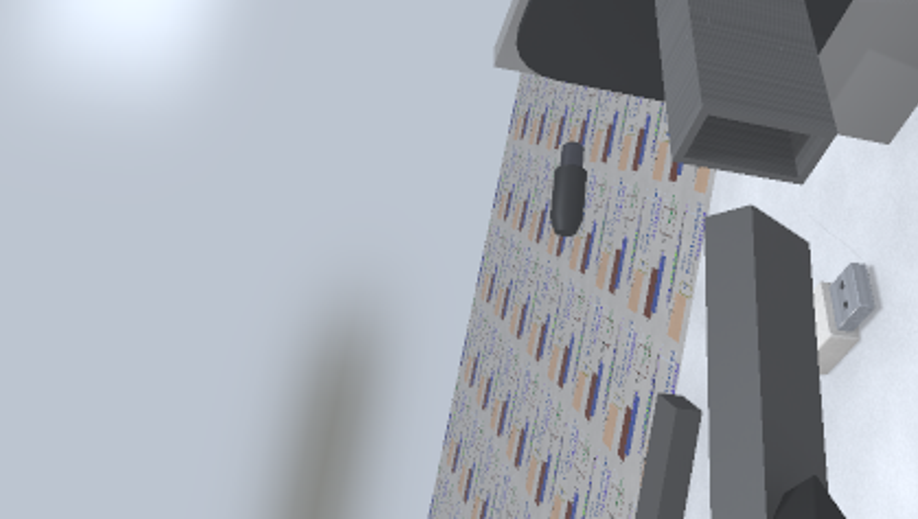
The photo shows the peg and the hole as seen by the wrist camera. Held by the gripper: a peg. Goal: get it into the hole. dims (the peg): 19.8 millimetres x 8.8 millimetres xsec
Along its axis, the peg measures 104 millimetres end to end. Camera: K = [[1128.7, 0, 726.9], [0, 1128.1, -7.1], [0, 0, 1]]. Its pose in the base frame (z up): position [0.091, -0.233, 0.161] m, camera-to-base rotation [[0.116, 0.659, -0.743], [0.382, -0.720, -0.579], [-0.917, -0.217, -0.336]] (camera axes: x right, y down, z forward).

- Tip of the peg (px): (758, 230)
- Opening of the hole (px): (754, 147)
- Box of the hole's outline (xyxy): [683, 114, 825, 177]
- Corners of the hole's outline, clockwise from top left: (707, 114), (825, 138), (798, 177), (683, 157)
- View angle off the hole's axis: 50°
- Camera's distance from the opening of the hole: 19.6 cm
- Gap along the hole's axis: 14 mm
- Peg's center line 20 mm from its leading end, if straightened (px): (776, 337)
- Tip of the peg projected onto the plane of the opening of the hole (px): (747, 162)
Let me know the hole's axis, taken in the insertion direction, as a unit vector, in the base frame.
[-1.00, 0.00, 0.00]
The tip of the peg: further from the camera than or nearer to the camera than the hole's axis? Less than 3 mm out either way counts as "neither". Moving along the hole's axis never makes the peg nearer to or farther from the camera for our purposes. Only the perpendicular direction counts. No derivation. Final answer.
Further
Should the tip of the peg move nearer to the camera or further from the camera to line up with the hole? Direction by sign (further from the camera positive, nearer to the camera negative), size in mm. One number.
-4
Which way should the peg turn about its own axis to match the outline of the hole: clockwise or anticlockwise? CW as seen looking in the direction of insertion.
Anticlockwise
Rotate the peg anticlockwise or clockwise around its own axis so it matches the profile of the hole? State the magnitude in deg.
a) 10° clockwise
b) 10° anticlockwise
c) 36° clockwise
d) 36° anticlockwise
d
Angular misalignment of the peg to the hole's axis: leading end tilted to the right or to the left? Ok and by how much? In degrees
6° right
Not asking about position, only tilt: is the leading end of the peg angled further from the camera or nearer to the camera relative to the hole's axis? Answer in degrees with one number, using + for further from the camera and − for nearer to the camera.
-14
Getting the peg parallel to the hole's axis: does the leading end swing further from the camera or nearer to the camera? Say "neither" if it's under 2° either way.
Further
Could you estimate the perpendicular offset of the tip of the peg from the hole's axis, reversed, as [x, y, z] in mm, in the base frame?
[0.0, 4.0, 0.3]
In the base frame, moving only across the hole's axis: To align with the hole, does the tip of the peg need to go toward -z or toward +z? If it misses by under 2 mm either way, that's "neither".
neither
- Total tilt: 15°
